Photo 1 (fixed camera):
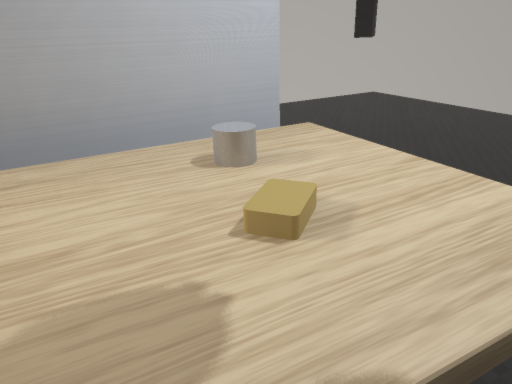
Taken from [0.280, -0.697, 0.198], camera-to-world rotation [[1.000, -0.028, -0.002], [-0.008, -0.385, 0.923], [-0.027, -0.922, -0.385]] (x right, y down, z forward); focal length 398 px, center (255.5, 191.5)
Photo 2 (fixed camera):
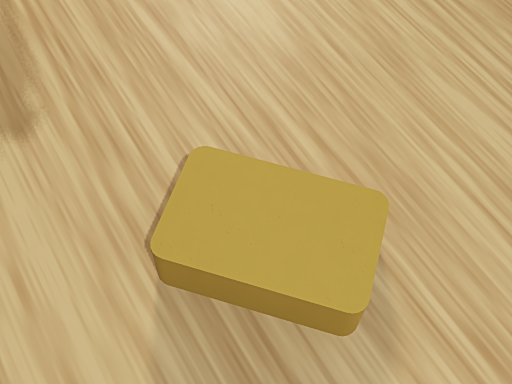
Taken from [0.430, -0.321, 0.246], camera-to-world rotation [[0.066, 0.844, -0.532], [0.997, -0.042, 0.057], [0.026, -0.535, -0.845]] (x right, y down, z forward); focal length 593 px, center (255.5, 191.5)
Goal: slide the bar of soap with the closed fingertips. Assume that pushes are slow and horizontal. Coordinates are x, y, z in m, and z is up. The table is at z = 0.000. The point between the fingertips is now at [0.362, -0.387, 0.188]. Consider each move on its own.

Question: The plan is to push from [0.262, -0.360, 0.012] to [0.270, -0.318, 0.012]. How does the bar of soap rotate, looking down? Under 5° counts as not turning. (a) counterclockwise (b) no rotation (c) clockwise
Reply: c

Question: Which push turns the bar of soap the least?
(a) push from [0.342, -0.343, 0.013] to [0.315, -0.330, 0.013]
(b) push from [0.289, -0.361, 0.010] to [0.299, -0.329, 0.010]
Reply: (b)

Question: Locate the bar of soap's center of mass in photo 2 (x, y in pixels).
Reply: [271, 237]
